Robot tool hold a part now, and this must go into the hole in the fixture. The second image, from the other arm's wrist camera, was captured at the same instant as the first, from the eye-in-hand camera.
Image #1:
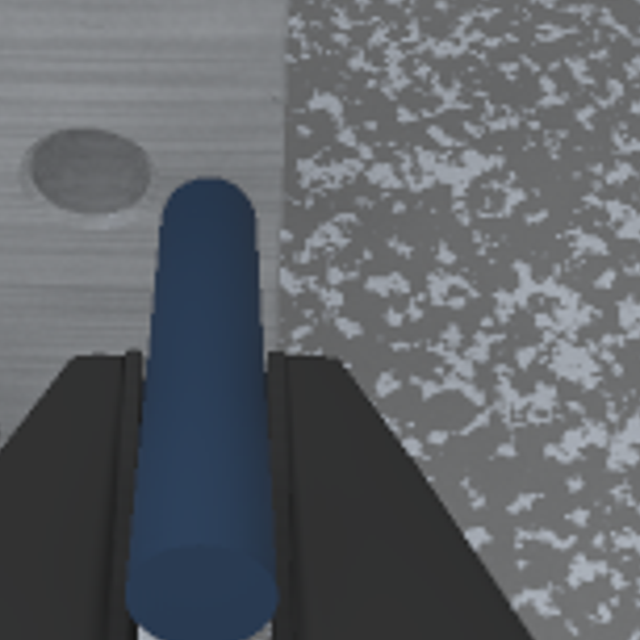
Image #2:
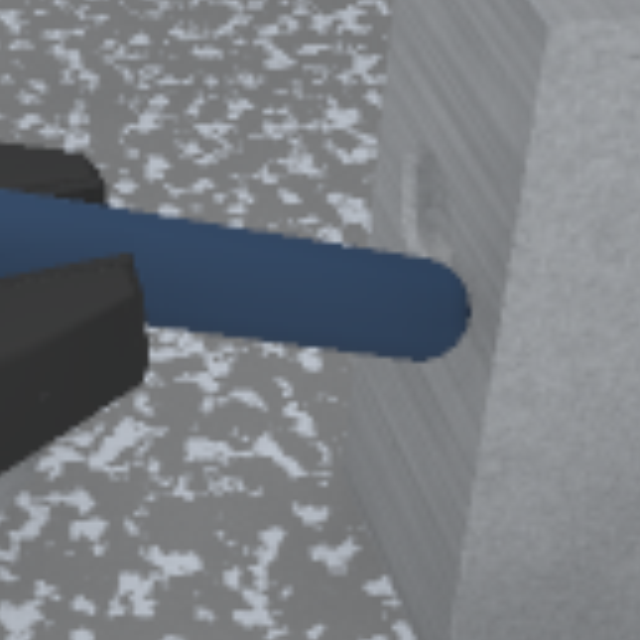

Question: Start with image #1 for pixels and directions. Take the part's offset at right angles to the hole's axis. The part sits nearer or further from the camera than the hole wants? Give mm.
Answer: Further, 1 mm.
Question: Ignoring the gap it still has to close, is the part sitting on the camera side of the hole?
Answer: No
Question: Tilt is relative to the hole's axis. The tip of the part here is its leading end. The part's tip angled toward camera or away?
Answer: away
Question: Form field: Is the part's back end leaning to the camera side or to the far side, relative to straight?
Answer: The back end leans 19° to the camera side.
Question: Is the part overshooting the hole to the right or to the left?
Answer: right
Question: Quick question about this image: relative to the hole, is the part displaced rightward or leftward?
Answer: It's displaced rightward.
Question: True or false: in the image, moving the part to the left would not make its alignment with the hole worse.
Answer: True
